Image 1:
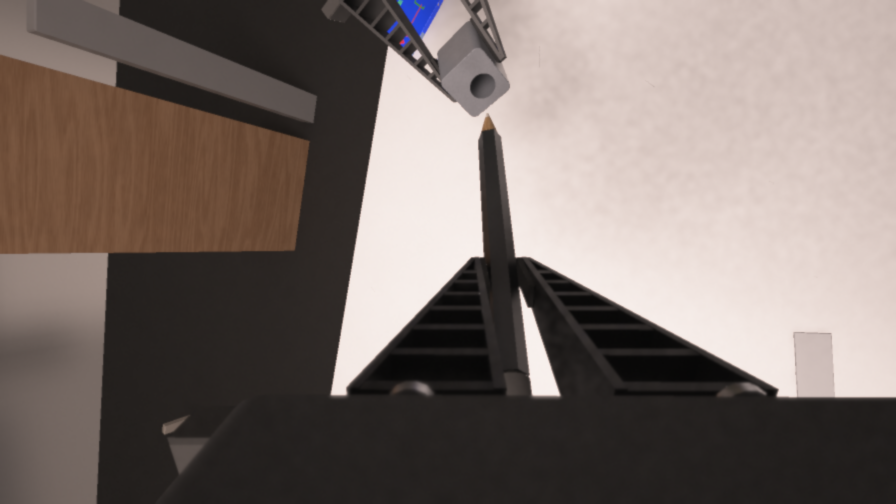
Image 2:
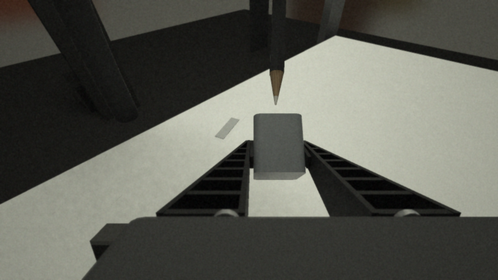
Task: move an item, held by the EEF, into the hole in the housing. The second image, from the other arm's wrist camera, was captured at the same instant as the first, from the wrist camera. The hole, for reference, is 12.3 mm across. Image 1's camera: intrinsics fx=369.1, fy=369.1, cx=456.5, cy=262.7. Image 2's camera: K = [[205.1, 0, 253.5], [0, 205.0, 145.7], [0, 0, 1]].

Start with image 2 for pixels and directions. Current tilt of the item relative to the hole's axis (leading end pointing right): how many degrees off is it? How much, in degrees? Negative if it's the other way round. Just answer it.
-4
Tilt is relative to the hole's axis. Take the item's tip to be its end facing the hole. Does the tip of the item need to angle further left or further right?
Further right
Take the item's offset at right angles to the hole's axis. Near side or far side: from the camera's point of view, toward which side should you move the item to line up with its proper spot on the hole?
Near side
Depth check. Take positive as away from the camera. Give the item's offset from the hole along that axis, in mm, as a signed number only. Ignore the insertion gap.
+4.3
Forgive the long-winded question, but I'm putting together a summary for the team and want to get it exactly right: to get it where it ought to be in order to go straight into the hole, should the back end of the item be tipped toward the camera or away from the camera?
Away
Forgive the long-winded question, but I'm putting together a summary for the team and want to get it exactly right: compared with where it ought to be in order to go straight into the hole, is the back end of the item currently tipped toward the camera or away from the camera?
Toward
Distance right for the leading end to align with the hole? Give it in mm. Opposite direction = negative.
-2.7
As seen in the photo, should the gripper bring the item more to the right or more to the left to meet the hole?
It should bring it more to the left.
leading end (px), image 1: (487, 113)
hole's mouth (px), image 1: (482, 86)
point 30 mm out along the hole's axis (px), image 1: (492, 122)
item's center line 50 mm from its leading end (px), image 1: (493, 183)
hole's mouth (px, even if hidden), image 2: (271, 125)
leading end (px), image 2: (275, 104)
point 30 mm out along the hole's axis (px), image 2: (270, 79)
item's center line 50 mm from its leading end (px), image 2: (278, 31)
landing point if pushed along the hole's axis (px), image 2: (276, 128)
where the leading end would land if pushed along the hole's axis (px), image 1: (482, 96)
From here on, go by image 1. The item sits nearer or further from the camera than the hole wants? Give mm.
Further, 4.9 mm.
